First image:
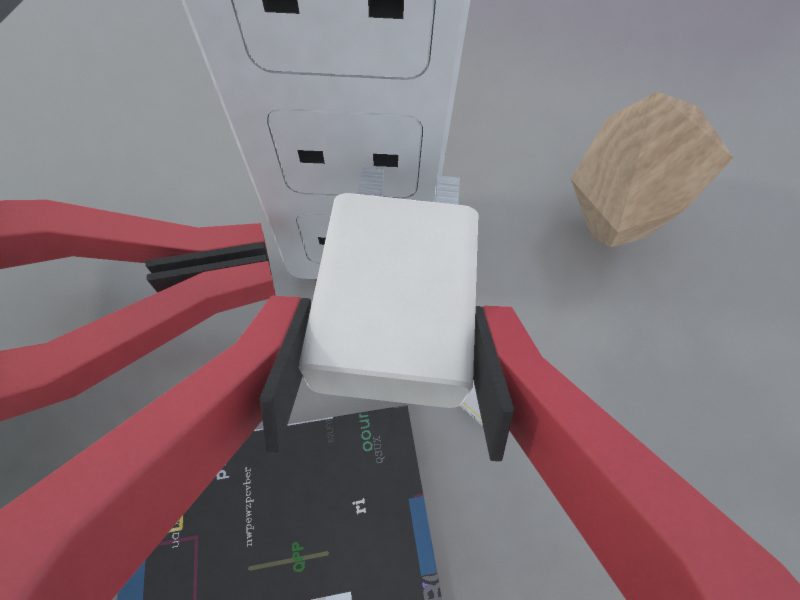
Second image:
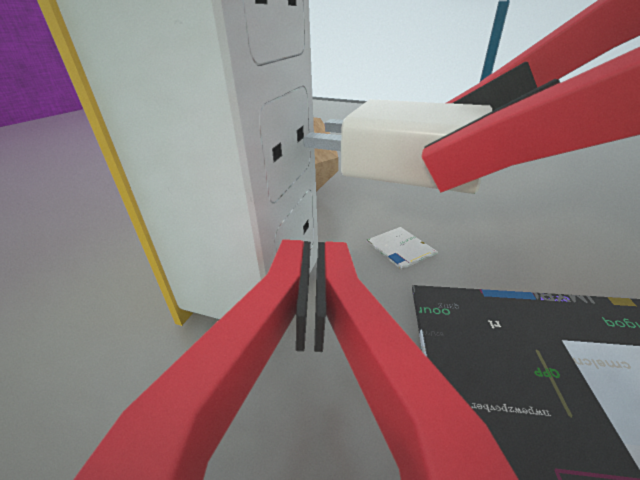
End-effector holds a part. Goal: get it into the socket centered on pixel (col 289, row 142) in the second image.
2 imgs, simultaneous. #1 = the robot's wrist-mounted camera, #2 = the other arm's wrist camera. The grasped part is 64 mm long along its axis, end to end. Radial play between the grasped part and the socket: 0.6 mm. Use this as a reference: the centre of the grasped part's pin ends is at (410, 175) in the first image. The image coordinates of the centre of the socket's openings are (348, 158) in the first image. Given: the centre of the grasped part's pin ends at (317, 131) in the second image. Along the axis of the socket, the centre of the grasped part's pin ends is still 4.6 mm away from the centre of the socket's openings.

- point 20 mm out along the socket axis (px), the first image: (342, 213)
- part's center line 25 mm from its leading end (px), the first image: (402, 247)
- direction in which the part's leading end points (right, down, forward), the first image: [0.10, -0.89, 0.45]
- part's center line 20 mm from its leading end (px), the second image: (363, 136)
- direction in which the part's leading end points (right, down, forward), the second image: [-0.92, -0.20, 0.33]
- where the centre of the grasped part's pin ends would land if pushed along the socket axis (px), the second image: (307, 131)
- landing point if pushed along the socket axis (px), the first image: (411, 164)
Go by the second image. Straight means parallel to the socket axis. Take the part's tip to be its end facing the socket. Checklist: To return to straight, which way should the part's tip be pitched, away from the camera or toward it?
The tip should be pitched 4° toward the camera.
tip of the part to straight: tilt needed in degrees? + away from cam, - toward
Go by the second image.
-4°
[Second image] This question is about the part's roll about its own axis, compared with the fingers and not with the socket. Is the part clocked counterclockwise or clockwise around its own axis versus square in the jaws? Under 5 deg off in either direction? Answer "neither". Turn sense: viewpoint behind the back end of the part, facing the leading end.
neither
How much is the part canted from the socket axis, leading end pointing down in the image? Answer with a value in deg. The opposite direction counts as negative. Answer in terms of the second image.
-1
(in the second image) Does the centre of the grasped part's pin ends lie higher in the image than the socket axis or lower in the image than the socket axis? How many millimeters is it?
4.8 mm higher
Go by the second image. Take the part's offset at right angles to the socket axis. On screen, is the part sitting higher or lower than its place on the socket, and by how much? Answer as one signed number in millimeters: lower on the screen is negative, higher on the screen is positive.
+4.8 mm
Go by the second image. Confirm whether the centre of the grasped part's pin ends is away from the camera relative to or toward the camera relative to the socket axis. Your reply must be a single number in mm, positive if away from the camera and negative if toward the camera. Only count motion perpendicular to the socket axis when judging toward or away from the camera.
+18.0
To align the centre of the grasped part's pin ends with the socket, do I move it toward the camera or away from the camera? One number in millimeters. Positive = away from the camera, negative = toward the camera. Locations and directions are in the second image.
-18.0
